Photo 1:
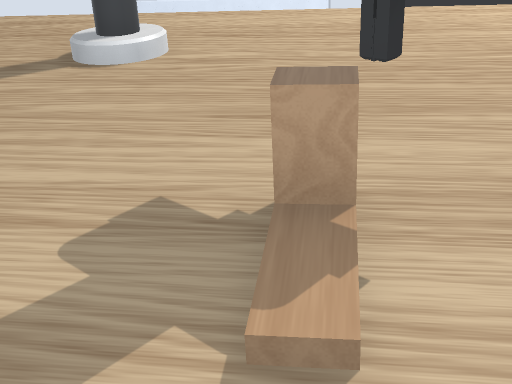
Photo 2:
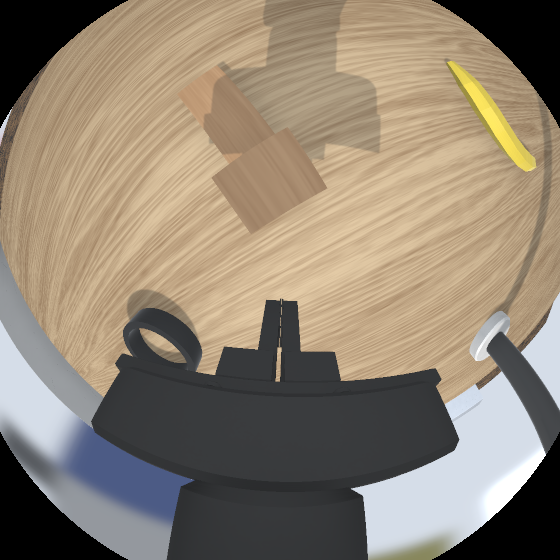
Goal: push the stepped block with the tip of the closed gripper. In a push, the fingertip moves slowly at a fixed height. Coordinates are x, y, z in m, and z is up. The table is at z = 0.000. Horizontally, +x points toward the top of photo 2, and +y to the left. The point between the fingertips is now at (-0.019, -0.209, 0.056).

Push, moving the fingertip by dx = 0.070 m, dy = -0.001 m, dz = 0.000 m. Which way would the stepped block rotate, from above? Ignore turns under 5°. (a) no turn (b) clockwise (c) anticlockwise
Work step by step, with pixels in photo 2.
The push goes from (281, 309) to (285, 157).
In photo 2, it goes mostly up.
The center of mass is at (254, 154). Projected to the push's height, it's at (241, 141).
The push's line passes right of the center of mass.
Pushing up, right of the center of mass, turns it counterclockwise.
Answer: c
